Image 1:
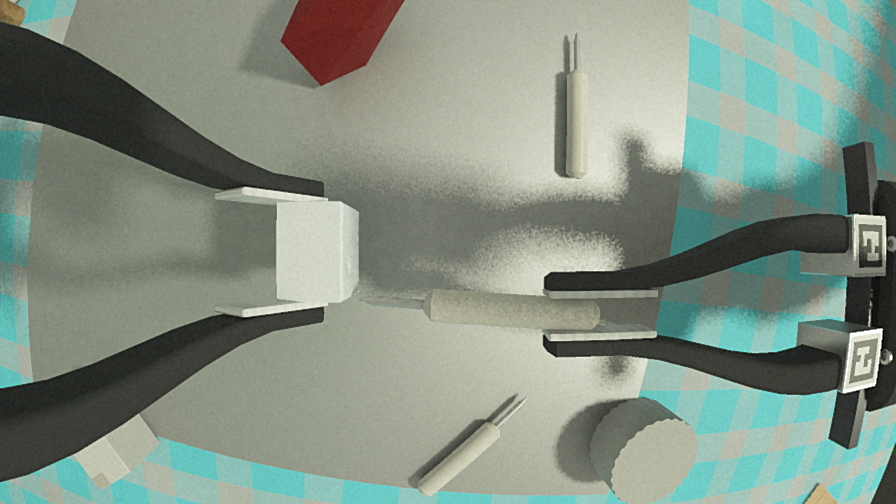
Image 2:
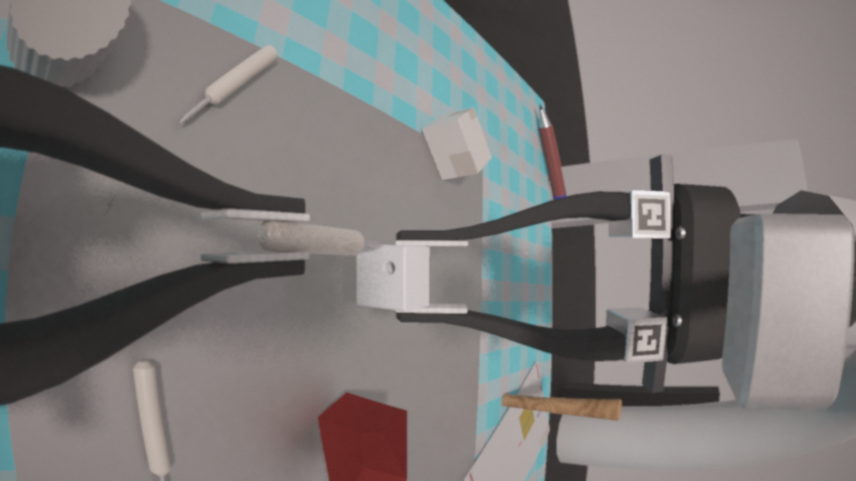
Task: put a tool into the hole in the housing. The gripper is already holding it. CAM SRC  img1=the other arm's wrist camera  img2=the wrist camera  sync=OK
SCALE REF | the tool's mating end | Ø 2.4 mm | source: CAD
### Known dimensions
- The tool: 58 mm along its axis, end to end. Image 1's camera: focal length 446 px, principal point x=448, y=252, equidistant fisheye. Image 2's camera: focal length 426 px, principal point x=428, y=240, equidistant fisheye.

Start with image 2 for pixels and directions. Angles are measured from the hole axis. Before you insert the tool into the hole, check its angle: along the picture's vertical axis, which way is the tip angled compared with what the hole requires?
Down

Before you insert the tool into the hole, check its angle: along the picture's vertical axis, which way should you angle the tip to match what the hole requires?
Up

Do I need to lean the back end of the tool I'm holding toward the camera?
No.

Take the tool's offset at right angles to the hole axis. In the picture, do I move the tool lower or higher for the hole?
Move it lower in the picture.

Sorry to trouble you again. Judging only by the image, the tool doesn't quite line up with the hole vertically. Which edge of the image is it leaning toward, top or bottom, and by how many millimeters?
Top, 8.1 mm

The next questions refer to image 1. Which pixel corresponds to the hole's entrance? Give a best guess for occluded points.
x=348, y=266

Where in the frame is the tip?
x=358, y=299

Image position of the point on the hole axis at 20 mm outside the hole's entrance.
x=430, y=266

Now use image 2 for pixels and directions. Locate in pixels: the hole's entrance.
x=389, y=268

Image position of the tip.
x=383, y=245

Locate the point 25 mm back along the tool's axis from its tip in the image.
x=341, y=241

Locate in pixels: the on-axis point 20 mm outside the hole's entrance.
x=351, y=271

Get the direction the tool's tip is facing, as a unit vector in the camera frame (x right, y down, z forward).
[0.41, 0.06, 0.91]

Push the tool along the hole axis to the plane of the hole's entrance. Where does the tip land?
x=387, y=245

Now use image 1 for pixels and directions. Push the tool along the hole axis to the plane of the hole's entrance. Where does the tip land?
x=349, y=299
